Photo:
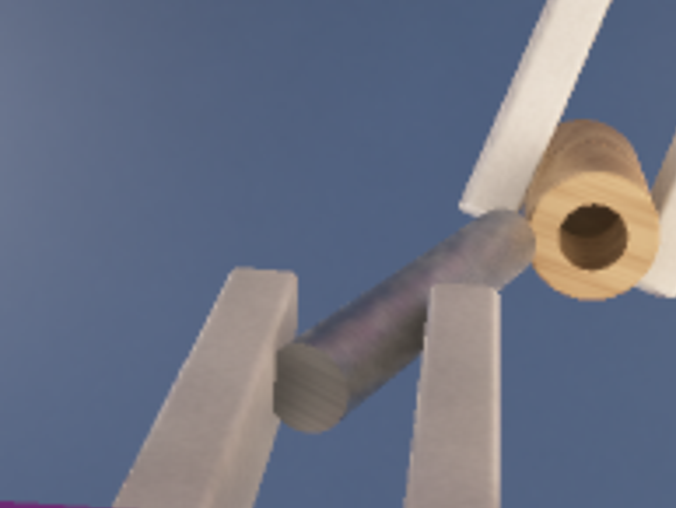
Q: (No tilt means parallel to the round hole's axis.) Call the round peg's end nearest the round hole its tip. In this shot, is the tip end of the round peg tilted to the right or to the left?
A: It's tilted to the right.

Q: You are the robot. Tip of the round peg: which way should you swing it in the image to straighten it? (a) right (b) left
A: b

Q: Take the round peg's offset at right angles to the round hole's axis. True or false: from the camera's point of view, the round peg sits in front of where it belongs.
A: True

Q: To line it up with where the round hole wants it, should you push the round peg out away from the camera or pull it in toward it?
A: Push out

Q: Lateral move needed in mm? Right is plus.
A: 11.3 mm

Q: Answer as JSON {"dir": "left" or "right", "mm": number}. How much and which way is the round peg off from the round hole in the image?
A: {"dir": "left", "mm": 11.3}

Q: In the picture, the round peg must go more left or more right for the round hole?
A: More right

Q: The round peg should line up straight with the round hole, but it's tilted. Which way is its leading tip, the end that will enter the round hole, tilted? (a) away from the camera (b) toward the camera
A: a

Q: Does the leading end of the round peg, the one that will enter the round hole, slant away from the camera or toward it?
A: away

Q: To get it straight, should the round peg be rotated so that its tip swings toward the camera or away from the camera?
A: Toward the camera
